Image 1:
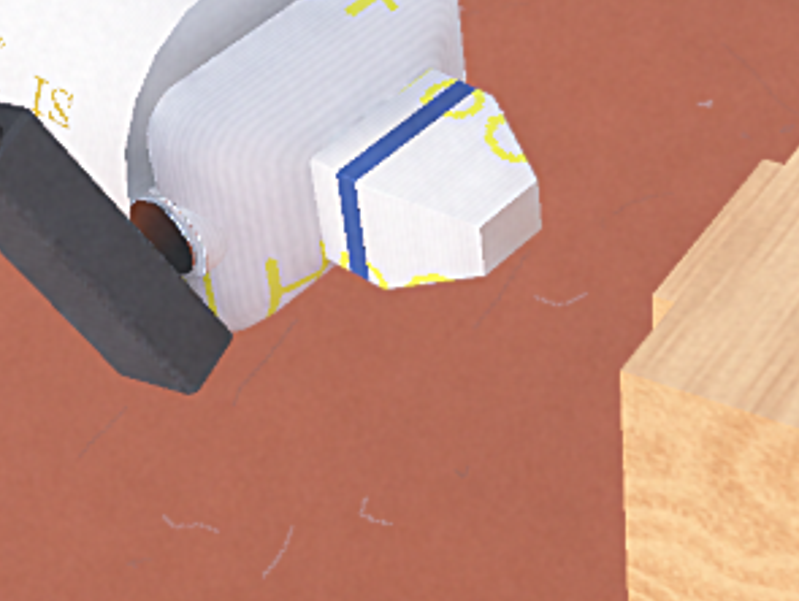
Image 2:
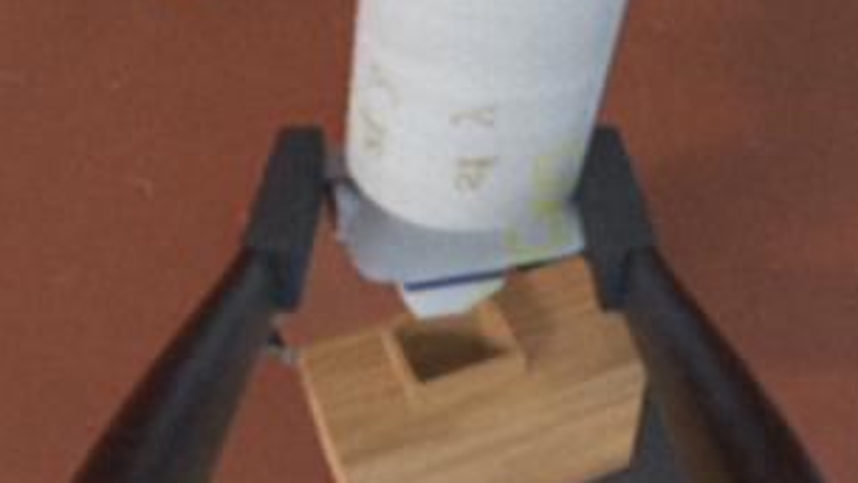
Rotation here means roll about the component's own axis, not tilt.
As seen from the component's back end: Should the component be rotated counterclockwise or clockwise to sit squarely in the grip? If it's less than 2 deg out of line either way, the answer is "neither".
clockwise

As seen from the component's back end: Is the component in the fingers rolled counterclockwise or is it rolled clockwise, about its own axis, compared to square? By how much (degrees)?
counterclockwise, 19 deg
